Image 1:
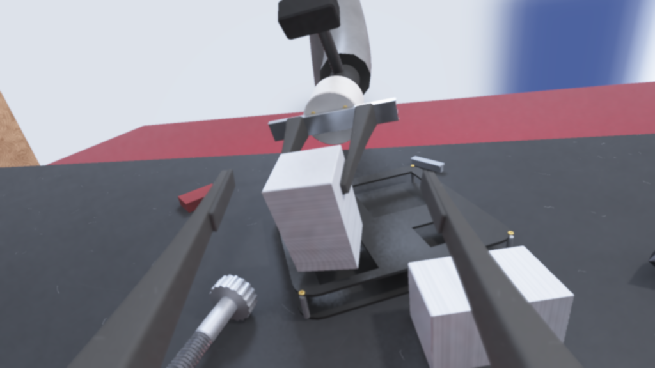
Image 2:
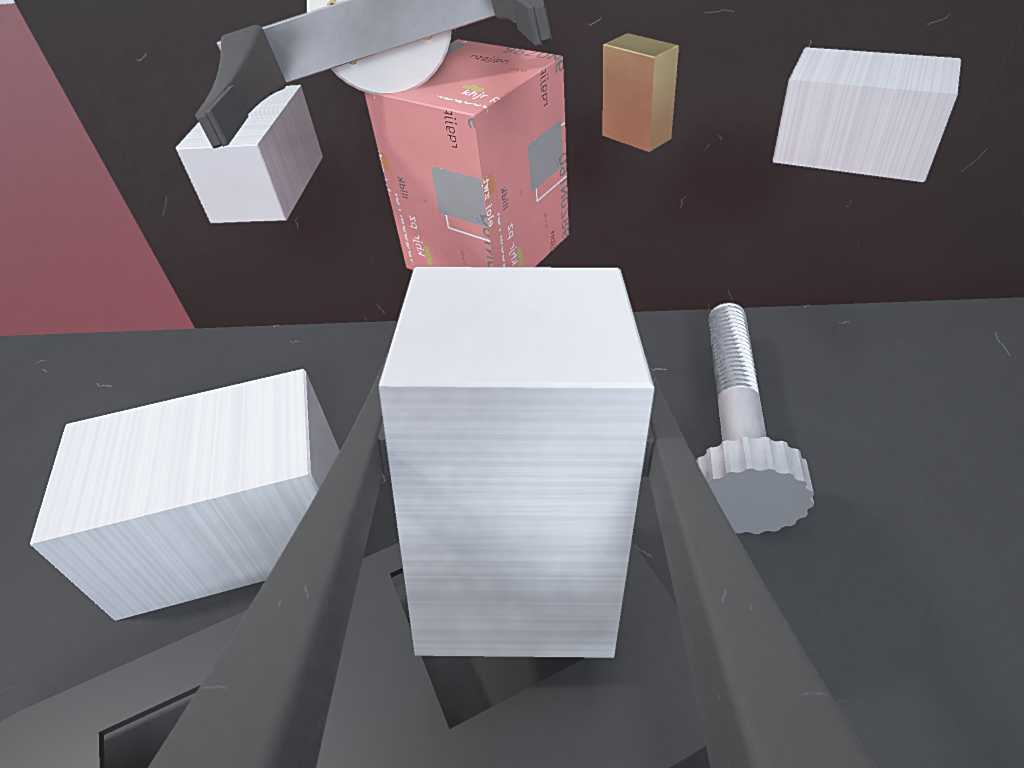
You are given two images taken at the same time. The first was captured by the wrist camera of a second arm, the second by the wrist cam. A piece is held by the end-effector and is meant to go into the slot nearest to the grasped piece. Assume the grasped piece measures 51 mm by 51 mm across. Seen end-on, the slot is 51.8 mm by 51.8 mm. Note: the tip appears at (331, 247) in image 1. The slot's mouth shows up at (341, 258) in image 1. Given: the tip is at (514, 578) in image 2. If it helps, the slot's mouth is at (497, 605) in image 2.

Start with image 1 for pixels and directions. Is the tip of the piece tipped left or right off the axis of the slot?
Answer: right
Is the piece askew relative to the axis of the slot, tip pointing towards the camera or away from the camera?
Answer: away
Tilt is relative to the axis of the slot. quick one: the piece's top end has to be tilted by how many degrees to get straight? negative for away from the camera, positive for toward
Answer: -9°
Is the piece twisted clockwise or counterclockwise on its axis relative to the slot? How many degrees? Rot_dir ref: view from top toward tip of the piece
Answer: 25° clockwise
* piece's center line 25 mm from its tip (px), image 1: (324, 227)
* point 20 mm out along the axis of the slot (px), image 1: (338, 240)
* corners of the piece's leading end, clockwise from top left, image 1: (310, 230), (361, 225), (357, 268), (299, 271)
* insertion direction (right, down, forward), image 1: [0.14, 0.90, 0.42]
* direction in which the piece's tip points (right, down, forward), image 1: [0.26, 0.79, 0.55]
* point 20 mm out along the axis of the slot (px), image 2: (490, 571)
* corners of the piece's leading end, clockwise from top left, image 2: (437, 514), (593, 516), (610, 656), (418, 654)
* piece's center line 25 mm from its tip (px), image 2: (515, 516)
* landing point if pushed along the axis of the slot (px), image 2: (518, 599)
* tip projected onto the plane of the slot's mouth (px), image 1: (333, 259)
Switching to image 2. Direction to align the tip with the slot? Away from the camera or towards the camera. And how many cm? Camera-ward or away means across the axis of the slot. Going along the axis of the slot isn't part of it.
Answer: 0.0 cm
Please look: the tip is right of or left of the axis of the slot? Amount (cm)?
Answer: 0.7 cm right
